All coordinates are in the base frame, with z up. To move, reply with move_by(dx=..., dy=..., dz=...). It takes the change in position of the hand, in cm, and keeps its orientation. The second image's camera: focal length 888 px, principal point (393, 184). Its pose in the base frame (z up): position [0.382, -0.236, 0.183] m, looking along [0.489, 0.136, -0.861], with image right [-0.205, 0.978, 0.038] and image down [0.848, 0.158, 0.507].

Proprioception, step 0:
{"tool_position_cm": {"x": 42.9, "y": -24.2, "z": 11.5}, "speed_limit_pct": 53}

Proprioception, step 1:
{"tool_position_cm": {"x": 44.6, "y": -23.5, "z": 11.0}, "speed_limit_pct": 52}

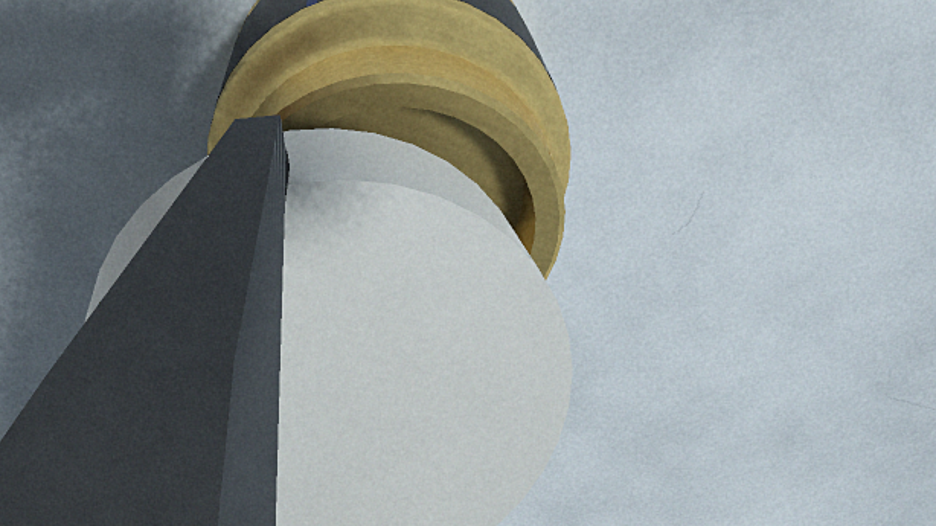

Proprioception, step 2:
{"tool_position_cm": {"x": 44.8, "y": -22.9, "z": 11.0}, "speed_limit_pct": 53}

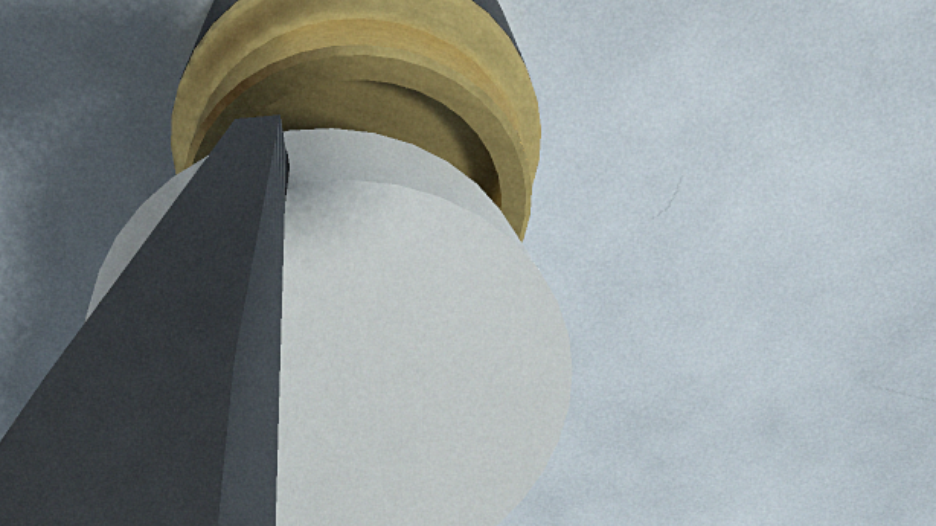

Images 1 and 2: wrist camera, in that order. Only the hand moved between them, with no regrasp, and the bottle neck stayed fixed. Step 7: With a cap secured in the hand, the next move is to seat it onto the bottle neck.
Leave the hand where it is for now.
move_by(dx=0.0, dy=0.0, dz=0.0)
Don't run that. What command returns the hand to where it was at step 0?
move_by(dx=-1.9, dy=-1.3, dz=0.5)
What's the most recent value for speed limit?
53%
